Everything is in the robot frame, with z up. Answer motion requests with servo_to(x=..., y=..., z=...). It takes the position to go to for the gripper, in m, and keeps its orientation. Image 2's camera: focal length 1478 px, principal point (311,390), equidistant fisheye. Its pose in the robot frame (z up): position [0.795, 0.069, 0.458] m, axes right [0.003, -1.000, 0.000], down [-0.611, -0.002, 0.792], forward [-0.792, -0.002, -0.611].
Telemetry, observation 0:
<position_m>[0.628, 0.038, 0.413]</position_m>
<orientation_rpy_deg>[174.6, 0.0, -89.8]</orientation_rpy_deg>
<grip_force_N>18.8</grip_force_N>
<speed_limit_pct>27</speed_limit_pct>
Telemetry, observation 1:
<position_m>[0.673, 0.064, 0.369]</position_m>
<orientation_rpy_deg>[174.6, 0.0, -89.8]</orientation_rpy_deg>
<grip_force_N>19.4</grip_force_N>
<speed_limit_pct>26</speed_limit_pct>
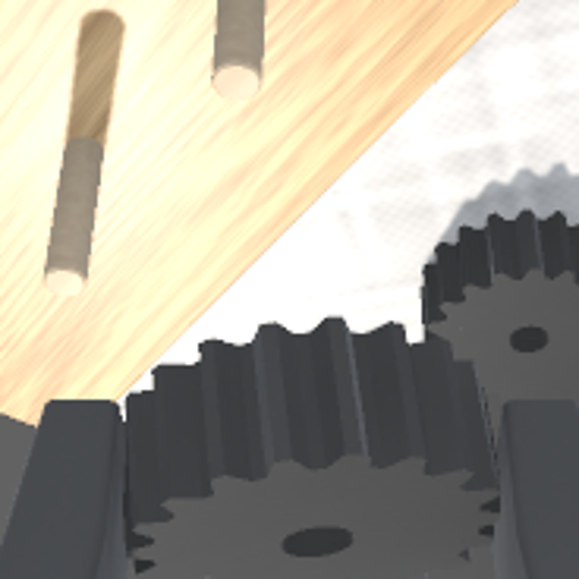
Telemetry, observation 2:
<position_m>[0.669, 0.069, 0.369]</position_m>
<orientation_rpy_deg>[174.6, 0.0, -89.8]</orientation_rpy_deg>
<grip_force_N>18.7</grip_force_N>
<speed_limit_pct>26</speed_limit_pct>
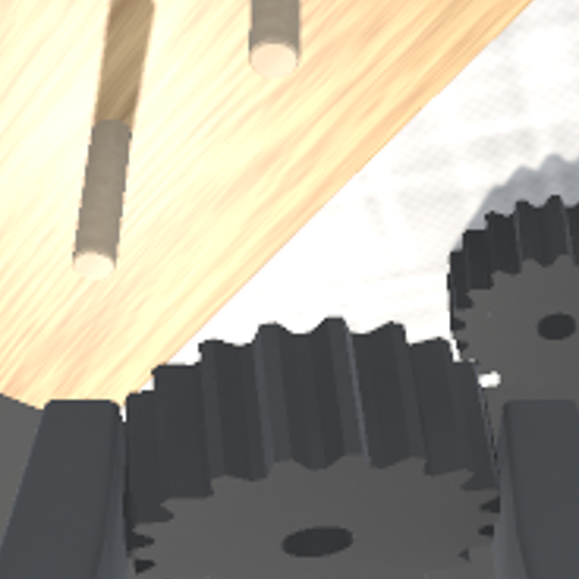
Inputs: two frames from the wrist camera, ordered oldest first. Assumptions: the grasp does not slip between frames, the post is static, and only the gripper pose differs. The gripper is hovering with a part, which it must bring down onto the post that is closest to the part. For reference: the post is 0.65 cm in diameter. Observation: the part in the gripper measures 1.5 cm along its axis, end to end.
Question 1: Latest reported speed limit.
26%
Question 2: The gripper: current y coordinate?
0.069 m
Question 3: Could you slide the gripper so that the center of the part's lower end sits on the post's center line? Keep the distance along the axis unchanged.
servo_to(x=0.676, y=0.073, z=0.369)
